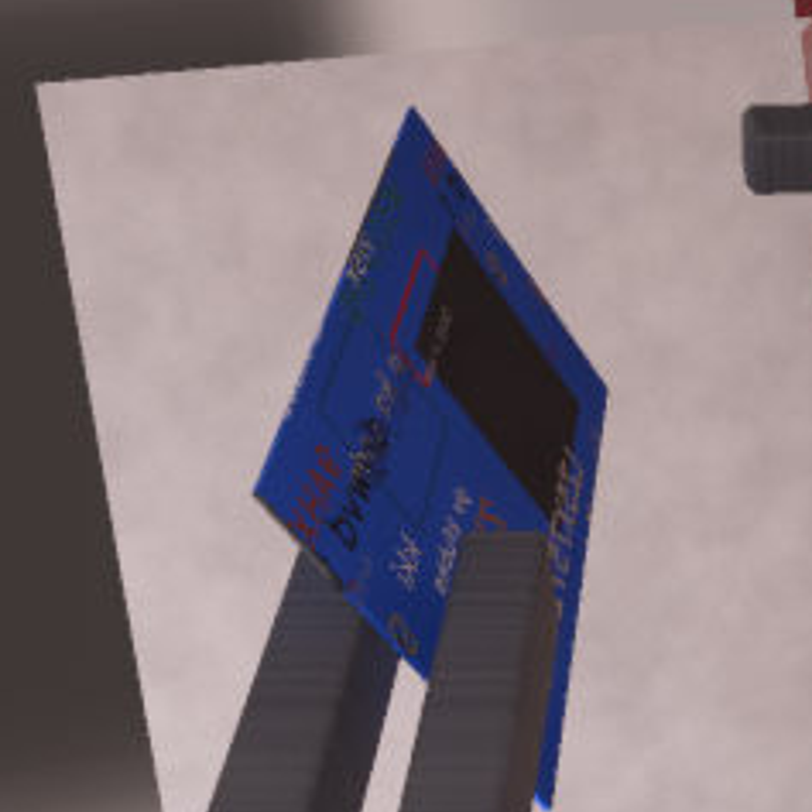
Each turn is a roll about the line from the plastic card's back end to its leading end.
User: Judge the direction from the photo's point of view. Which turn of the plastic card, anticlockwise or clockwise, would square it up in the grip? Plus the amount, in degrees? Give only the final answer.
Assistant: clockwise, 26 degrees

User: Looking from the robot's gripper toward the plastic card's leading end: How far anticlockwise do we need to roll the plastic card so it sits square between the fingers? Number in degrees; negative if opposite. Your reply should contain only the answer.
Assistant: -26
